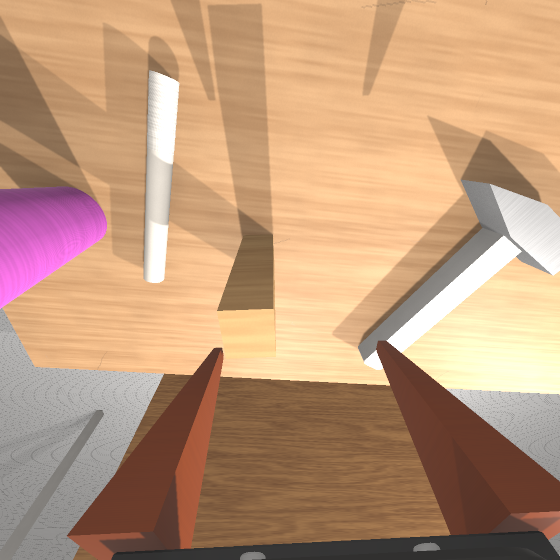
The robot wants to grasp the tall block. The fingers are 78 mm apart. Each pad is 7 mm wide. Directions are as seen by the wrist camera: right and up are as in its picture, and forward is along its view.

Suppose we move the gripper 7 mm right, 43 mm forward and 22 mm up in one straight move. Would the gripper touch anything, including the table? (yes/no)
yes

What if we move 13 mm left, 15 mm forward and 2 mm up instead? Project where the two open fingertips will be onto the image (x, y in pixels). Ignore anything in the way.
(205, 340) and (343, 334)

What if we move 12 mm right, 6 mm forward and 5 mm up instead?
(249, 339) and (395, 333)

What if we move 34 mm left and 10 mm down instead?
(154, 371) and (308, 364)

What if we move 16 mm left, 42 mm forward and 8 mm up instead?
(213, 321) and (327, 316)
